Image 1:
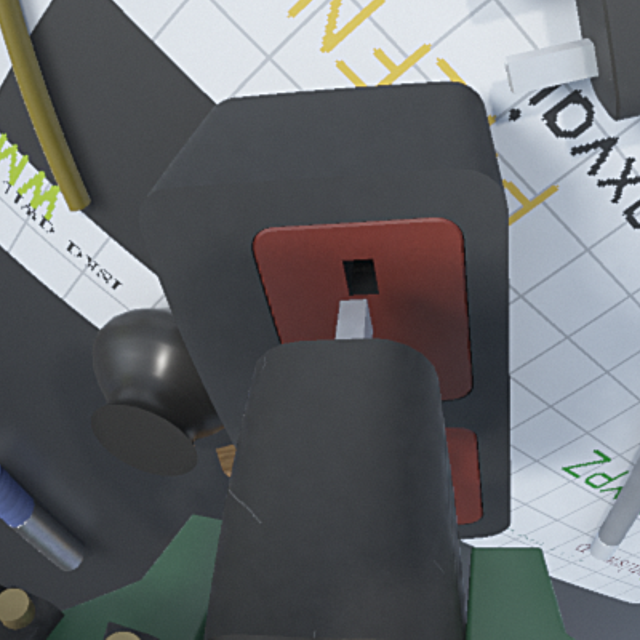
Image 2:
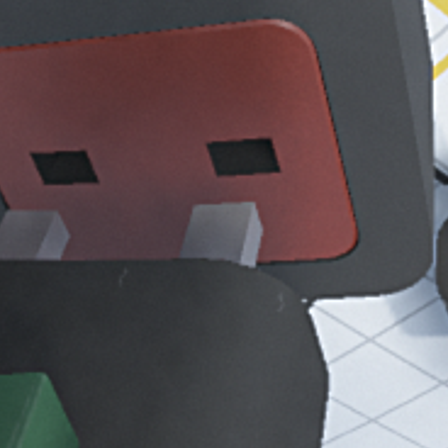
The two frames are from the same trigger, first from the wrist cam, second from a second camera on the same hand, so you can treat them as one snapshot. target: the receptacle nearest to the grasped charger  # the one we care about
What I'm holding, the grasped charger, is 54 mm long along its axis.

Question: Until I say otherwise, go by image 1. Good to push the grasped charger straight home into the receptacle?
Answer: Yes. It's lined up and straight, so push it straight in.
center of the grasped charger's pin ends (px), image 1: (367, 363)
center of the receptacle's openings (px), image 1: (370, 326)
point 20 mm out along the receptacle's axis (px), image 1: (364, 414)
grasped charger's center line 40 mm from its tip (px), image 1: (360, 590)
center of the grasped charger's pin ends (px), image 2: (130, 218)
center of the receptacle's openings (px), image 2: (150, 163)
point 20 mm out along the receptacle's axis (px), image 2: (102, 294)
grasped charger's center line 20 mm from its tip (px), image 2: (76, 366)
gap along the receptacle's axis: 9 mm
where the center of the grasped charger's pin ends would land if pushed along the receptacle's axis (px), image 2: (150, 164)
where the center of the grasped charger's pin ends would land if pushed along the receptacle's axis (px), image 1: (370, 326)
